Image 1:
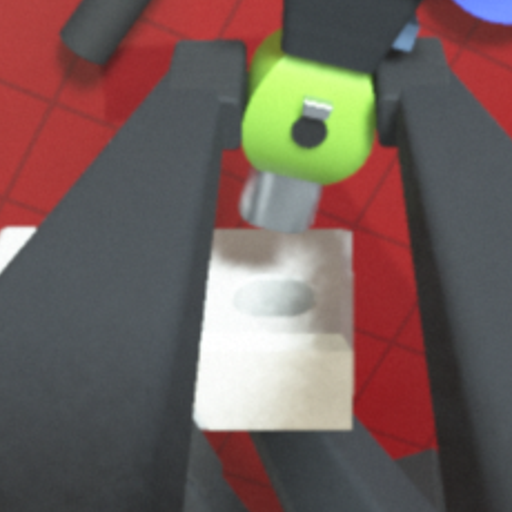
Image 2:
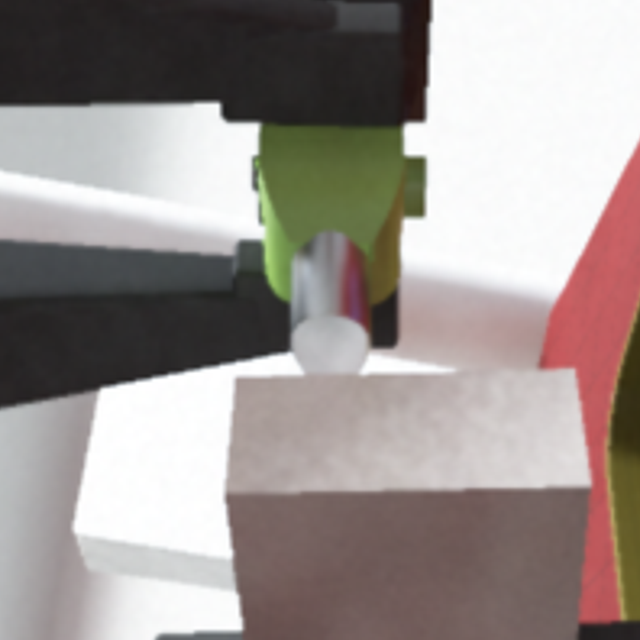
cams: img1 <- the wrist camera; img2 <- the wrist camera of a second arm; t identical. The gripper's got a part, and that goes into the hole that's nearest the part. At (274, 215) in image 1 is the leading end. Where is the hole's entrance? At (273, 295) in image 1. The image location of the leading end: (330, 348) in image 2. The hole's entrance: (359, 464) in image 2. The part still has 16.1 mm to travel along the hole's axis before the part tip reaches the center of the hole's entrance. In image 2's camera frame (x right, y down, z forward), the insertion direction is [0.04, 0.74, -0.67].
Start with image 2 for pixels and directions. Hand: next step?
Tilt the part's tail end 16 degrees further from the camera, pivoting on its leading end. Twist it 2 degrees clockwise, as seen from its tail end. Shift the part 2.9 mm to the right and 0.6 mm further from the camera. Then slide it straight in.
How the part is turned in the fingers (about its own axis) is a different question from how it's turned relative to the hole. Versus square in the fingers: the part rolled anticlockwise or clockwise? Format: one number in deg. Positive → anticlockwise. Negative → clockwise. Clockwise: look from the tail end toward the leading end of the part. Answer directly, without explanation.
0
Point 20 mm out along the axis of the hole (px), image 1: (270, 181)
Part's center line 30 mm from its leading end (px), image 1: (332, 26)
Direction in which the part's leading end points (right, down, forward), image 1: [-0.27, 0.88, 0.39]
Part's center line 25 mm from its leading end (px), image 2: (333, 153)
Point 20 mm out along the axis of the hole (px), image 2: (360, 330)
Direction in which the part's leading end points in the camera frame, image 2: [0.03, 0.89, -0.45]
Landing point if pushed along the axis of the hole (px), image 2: (327, 459)
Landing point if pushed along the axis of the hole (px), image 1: (277, 308)
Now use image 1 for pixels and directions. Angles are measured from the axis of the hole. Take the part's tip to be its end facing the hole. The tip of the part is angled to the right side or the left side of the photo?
It is angled to the left side.
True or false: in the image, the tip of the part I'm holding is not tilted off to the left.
False
